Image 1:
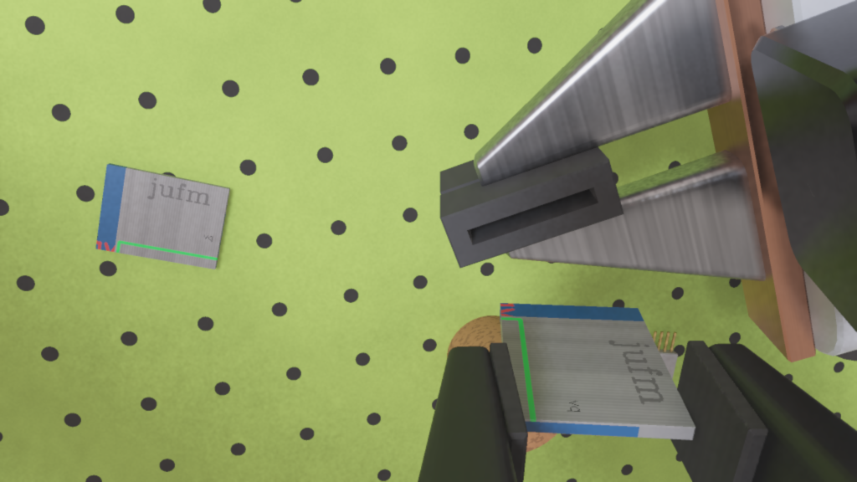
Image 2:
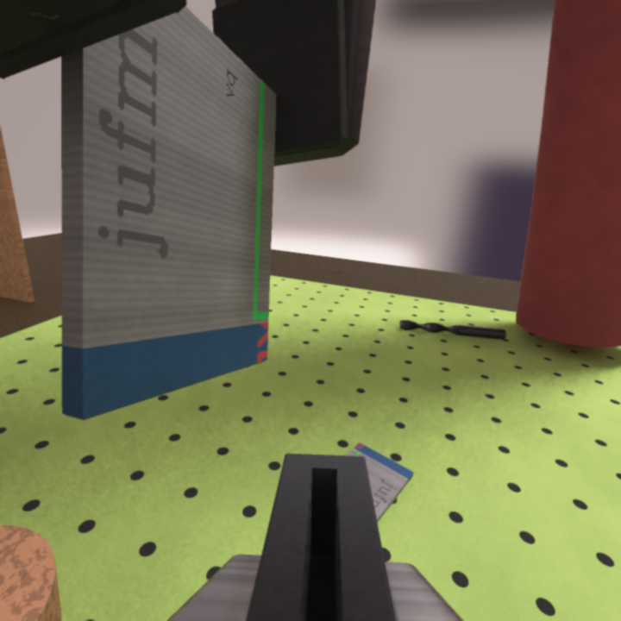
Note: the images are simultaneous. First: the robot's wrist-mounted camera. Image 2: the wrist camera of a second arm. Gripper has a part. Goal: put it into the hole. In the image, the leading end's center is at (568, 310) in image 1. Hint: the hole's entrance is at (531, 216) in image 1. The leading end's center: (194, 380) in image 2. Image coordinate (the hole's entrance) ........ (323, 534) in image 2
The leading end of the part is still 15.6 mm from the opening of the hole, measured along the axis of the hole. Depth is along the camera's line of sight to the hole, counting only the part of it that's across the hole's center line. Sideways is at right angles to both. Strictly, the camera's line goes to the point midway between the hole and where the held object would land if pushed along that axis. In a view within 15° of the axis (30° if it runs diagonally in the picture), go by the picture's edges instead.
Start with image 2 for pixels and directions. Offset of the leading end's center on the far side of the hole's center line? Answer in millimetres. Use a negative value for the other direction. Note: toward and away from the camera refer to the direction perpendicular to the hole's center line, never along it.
1.6
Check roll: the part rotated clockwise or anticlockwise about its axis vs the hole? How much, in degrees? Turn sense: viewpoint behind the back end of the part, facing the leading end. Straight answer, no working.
Clockwise, 21°
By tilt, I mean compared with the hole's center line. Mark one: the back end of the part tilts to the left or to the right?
right
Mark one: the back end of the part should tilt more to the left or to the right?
left
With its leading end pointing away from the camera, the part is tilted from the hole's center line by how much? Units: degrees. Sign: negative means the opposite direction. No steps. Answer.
-2
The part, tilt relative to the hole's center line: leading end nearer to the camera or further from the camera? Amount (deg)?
Nearer, 2°
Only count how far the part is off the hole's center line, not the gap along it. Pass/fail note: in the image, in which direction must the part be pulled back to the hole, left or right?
Right
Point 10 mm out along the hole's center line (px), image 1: (539, 237)
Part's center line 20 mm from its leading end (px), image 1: (586, 376)
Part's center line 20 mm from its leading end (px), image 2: (199, 167)
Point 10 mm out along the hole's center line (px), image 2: (325, 439)
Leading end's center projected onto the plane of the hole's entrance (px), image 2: (197, 532)
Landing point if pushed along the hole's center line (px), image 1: (553, 271)
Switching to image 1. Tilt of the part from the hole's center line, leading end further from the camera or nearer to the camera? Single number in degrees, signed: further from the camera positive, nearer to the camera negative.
1
